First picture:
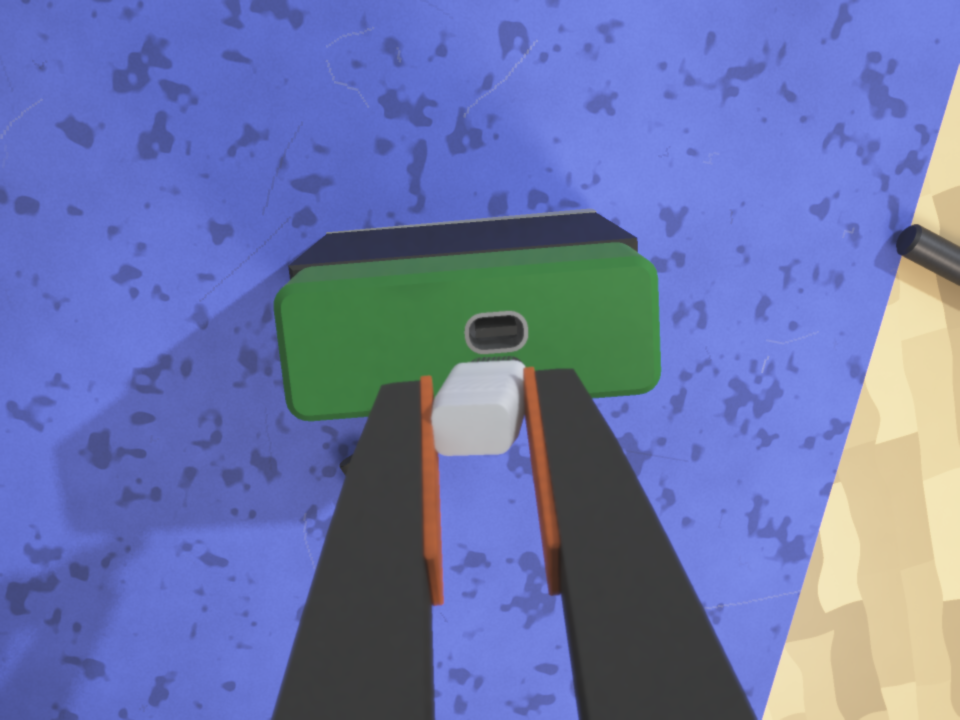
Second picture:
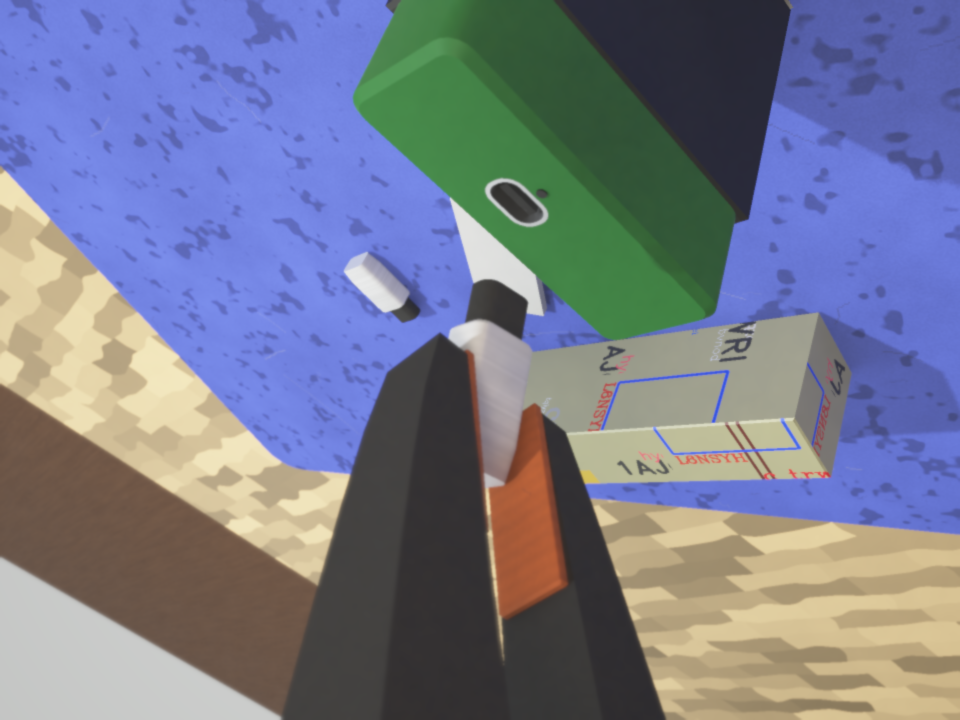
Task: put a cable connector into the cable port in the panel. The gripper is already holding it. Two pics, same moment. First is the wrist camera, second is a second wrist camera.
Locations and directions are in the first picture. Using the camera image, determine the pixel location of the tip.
(496, 372)

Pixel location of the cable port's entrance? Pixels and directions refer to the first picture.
(496, 332)

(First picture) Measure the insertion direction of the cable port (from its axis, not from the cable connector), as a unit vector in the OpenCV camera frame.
[-0.02, -0.24, 0.97]

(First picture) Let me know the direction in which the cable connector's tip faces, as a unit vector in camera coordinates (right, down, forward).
[0.13, -0.25, 0.96]

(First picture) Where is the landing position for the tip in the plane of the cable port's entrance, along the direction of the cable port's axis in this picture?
(492, 347)

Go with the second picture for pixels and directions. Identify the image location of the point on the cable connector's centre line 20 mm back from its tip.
(479, 402)

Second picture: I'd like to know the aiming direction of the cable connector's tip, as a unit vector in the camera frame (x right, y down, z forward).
[0.18, -0.90, 0.40]

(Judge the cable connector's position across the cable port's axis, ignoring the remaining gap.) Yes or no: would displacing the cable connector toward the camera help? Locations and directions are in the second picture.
No

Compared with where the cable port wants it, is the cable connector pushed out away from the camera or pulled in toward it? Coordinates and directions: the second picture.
Pulled in

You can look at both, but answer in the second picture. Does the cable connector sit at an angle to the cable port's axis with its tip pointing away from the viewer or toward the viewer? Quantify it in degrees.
toward, 5 degrees

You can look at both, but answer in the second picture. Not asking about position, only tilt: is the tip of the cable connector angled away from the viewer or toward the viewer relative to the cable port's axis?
toward

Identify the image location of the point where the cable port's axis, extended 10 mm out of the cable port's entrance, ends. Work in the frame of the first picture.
(498, 343)

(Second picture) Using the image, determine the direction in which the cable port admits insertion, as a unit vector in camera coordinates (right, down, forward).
[0.29, -0.83, 0.48]

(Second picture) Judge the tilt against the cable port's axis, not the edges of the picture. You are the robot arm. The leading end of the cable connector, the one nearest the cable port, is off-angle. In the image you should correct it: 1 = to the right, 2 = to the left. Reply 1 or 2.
1

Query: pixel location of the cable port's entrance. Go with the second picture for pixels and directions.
(516, 203)

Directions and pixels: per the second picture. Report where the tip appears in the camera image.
(500, 293)

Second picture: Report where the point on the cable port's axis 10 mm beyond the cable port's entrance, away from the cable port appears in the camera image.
(501, 245)

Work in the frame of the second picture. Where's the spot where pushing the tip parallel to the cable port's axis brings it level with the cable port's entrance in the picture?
(532, 201)

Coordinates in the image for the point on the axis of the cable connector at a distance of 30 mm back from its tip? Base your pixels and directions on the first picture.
(473, 425)

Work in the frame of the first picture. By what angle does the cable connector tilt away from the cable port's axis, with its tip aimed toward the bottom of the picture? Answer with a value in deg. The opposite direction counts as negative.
-1

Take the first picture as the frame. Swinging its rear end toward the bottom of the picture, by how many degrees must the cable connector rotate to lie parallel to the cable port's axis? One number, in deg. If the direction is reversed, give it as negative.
-1
